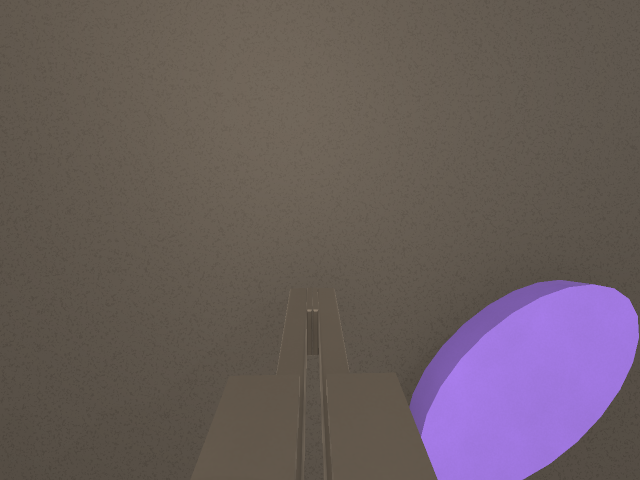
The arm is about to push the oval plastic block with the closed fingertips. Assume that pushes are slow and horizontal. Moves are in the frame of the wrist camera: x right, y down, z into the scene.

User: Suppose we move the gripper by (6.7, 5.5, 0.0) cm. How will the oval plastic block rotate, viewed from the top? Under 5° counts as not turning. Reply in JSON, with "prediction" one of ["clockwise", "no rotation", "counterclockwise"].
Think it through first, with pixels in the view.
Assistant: The push goes from (312, 307) to (451, 421).
In the view, it goes mostly right.
The center of mass is at (516, 379). Projected to the push's height, it's at (523, 383).
The push's line passes below the center of mass.
Pushing right, below the center of mass, turns it counterclockwise.
Answer: {"prediction": "counterclockwise"}

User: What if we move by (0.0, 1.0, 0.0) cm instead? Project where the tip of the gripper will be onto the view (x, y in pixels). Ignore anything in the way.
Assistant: (312, 328)
